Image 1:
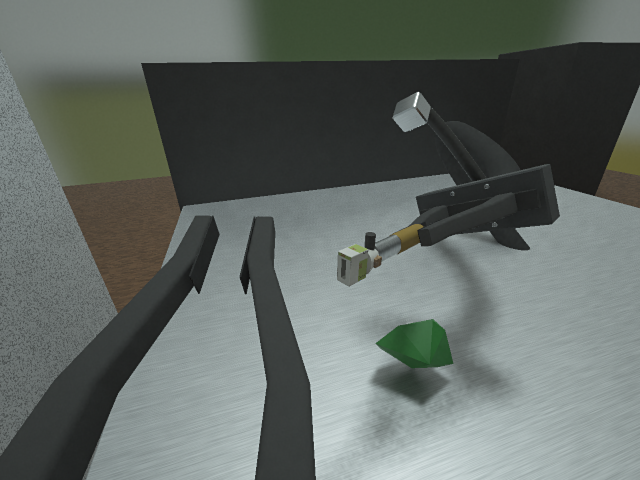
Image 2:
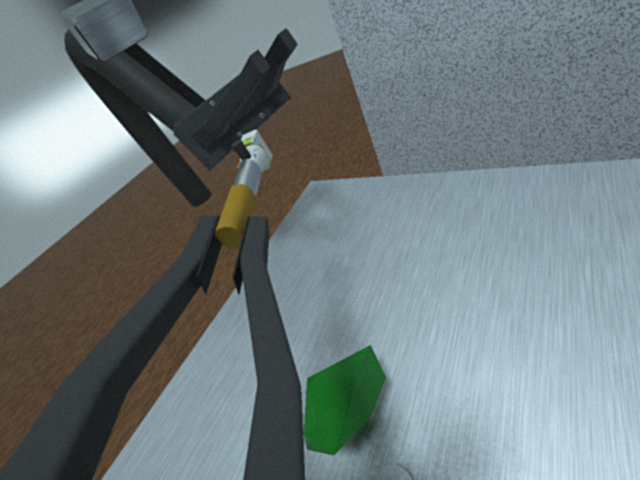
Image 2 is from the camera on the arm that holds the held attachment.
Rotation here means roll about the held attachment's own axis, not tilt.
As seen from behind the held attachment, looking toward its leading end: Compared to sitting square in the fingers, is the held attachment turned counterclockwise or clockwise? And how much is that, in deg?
Counterclockwise, 24°
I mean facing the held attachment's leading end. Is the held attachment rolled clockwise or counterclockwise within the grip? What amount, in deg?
Clockwise, 24°
